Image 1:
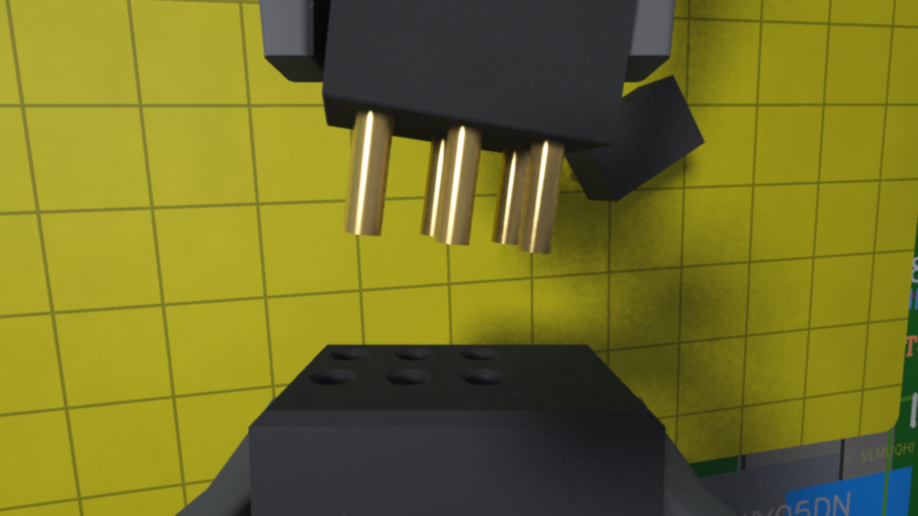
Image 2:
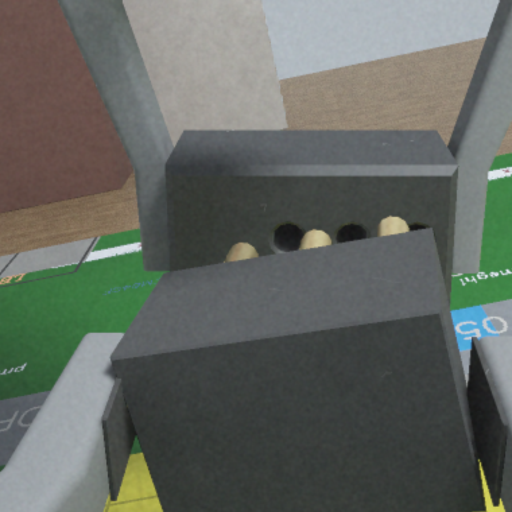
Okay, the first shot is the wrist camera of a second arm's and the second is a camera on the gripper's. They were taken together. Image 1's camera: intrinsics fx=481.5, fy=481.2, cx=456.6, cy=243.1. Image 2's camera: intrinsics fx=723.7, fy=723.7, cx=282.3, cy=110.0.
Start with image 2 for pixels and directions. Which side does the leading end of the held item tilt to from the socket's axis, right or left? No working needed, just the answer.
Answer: right
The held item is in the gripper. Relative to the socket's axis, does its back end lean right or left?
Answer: left
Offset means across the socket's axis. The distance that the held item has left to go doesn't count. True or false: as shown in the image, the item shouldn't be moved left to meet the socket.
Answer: True
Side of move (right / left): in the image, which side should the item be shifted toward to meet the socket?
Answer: Right
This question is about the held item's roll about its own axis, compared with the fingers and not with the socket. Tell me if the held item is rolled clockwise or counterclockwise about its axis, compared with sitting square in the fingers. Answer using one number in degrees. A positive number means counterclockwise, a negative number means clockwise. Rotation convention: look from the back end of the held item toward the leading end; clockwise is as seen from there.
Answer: 14
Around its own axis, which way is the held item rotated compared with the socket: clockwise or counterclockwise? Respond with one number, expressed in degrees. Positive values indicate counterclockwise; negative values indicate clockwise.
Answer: 14
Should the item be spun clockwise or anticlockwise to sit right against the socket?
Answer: clockwise
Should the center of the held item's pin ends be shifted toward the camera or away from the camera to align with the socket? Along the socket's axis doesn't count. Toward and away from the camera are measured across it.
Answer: away
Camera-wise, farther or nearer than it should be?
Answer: Nearer
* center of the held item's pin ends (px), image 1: (442, 239)
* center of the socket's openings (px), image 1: (411, 364)
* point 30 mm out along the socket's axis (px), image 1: (410, 189)
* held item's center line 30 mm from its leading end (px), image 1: (467, 32)
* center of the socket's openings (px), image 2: (351, 269)
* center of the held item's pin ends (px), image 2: (325, 278)
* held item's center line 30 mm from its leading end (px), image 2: (301, 401)
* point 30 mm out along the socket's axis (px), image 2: (364, 363)
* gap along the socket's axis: 22.3 mm
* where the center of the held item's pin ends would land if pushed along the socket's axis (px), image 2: (322, 220)
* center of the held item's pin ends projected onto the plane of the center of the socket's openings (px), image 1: (443, 385)
